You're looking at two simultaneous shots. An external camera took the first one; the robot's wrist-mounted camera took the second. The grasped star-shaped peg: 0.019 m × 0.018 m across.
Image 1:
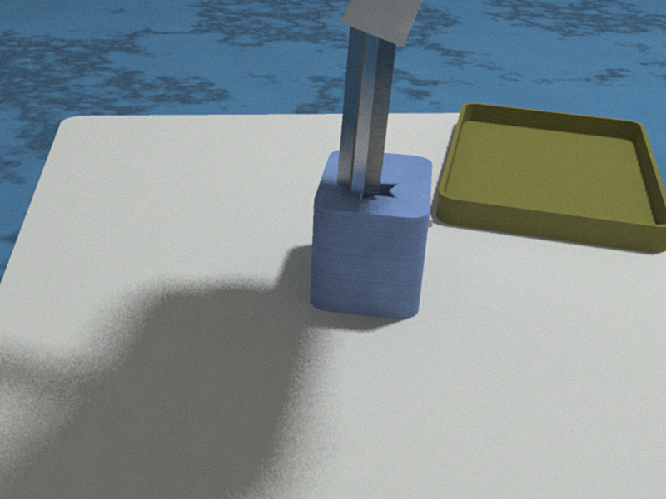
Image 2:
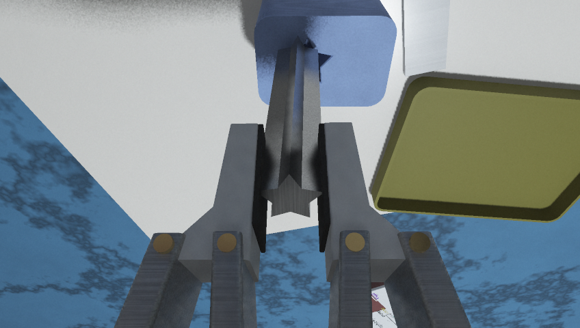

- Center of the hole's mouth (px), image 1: (372, 188)
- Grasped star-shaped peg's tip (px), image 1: (360, 186)
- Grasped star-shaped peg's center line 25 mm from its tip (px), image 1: (366, 130)
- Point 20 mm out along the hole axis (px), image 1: (376, 143)
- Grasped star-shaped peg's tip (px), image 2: (297, 55)
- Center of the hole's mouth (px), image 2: (306, 63)
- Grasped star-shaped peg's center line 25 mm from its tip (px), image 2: (296, 81)
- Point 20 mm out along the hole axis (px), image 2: (307, 82)
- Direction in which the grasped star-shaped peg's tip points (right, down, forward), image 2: [0.04, -0.68, 0.73]
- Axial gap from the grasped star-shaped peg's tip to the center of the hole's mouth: 2.0 mm
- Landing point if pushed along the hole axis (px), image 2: (297, 54)
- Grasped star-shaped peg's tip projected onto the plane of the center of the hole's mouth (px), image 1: (360, 191)
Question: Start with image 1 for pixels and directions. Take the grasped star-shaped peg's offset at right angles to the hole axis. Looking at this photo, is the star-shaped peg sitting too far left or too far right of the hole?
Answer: It's sitting too far left.
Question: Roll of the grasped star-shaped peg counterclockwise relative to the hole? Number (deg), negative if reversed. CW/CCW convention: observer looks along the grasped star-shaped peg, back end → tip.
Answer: 0.7
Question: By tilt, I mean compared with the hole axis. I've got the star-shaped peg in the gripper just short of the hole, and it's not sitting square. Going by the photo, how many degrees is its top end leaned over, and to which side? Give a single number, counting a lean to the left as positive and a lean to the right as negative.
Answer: -1.7°
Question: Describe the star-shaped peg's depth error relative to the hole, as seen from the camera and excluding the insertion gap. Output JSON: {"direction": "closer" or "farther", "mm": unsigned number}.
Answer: {"direction": "closer", "mm": 4.2}
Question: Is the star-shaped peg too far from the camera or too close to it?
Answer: Too close to the camera, by 4.2 mm.
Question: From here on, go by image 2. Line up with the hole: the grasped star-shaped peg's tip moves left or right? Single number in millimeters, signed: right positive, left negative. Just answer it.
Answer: 4.3
